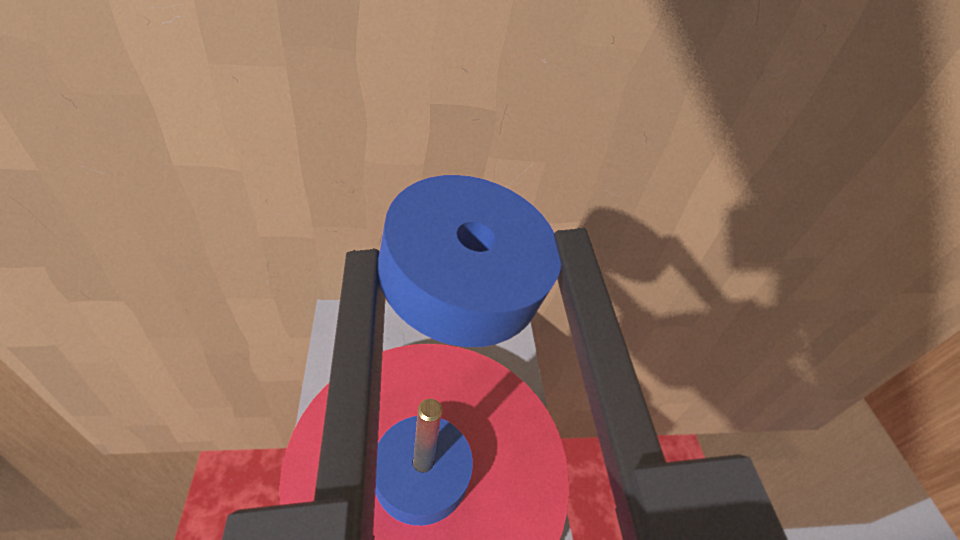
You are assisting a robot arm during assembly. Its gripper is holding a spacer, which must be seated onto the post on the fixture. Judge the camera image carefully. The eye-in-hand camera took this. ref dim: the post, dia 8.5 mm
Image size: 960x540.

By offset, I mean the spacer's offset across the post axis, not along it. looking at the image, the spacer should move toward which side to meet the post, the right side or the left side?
the left side
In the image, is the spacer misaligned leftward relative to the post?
No
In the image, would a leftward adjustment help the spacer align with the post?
Yes
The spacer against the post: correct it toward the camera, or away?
toward the camera
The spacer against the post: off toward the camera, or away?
away
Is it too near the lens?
No
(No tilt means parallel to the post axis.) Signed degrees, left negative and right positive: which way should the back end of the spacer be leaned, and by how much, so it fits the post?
-7.6°
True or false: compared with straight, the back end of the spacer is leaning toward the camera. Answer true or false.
true
